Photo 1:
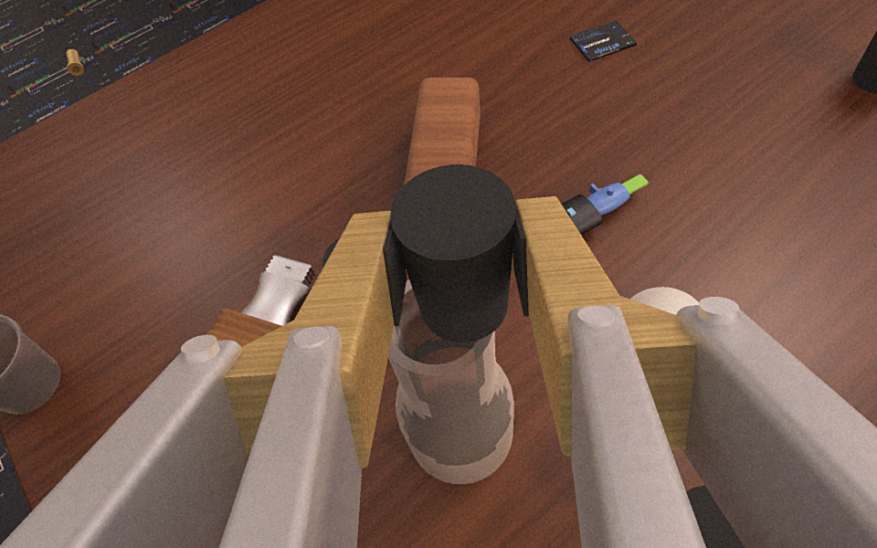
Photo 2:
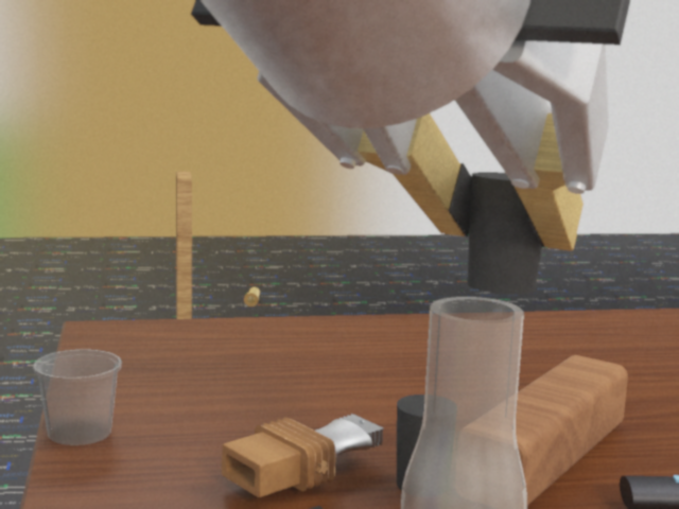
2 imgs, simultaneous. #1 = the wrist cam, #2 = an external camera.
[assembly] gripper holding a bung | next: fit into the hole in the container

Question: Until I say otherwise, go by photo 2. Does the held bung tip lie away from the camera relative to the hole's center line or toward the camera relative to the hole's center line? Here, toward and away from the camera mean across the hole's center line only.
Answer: Toward
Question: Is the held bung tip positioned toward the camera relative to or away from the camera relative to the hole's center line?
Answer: Toward
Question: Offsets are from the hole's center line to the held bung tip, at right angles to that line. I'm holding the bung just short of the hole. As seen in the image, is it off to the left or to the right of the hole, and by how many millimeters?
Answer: To the right, 7.4 mm
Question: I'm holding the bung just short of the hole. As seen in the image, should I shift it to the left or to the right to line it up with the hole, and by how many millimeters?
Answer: To the left, 7.4 mm
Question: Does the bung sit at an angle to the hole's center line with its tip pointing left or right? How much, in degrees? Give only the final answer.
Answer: Left, 1 deg
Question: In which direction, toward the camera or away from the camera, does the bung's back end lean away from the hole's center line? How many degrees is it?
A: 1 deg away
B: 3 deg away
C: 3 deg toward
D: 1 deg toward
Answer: B
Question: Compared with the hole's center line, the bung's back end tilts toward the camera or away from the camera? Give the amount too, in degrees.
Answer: Away, 3 deg
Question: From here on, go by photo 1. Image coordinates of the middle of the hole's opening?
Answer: x=436, y=321
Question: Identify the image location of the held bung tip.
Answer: x=463, y=303
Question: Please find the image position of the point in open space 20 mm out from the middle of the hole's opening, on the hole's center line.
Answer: x=427, y=283
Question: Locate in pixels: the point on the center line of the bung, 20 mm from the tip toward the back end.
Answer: x=458, y=256
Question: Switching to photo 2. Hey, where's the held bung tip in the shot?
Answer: x=501, y=286
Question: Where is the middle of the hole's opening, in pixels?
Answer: x=476, y=309
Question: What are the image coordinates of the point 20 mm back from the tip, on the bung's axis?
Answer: x=506, y=226
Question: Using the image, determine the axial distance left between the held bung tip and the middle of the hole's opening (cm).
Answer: 0.91 cm
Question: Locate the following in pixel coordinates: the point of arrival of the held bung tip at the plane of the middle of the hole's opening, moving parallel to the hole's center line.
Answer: x=499, y=313
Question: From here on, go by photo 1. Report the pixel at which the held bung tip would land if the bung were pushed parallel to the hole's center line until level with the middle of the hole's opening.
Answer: x=465, y=319
